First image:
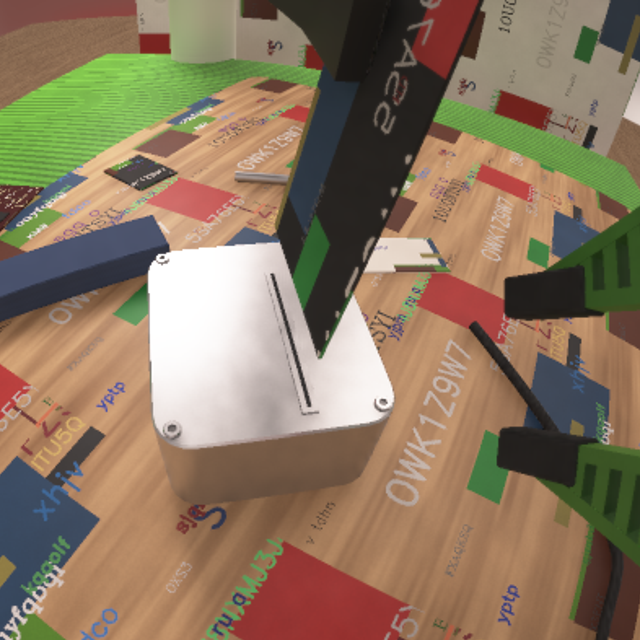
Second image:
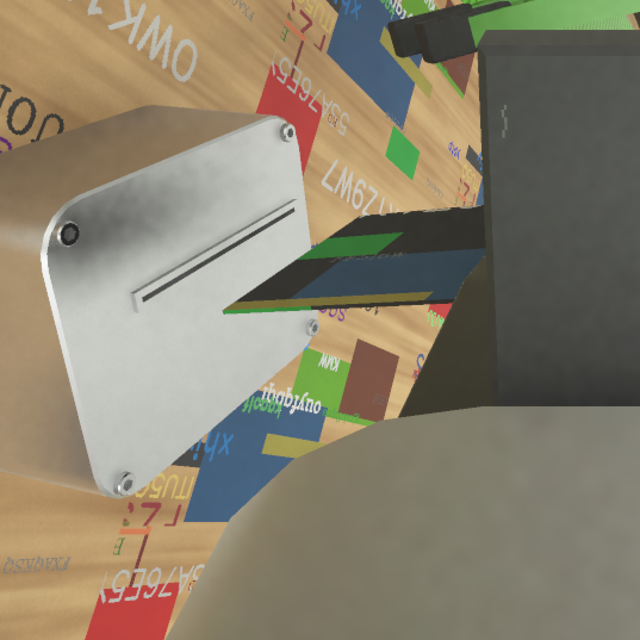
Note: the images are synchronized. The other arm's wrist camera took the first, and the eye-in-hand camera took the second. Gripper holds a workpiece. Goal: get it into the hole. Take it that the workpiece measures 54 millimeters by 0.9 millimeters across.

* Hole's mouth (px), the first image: (288, 331)
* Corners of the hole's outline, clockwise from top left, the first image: (270, 275), (274, 275), (311, 403), (306, 403)
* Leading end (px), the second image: (299, 259)
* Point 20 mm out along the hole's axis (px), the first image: (294, 281)
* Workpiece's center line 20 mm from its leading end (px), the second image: (374, 253)
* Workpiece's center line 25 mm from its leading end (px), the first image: (322, 205)
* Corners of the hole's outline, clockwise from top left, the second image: (145, 295), (291, 208), (292, 213), (146, 300)
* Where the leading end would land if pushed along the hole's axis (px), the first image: (288, 331)
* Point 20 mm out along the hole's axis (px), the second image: (301, 259)
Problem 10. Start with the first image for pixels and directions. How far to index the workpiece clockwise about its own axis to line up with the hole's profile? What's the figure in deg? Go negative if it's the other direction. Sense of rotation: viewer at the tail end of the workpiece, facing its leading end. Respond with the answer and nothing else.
0
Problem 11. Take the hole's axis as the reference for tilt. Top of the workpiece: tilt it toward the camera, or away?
Toward
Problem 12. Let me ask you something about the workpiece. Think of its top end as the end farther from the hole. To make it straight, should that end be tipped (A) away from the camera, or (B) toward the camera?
B
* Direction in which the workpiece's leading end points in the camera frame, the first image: [-0.21, 0.61, 0.76]
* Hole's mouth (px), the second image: (227, 249)
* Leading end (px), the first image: (294, 282)
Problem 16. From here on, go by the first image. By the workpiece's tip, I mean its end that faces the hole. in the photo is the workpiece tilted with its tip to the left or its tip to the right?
left
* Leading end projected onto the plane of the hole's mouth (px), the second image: (227, 249)
